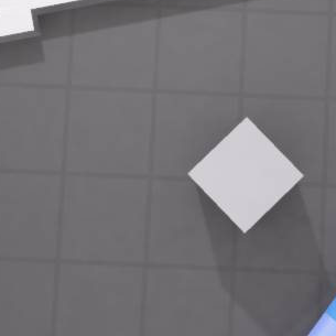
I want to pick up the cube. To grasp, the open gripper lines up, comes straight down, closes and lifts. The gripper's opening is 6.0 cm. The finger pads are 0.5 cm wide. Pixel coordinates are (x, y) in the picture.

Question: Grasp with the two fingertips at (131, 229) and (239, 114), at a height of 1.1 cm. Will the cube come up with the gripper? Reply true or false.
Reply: false
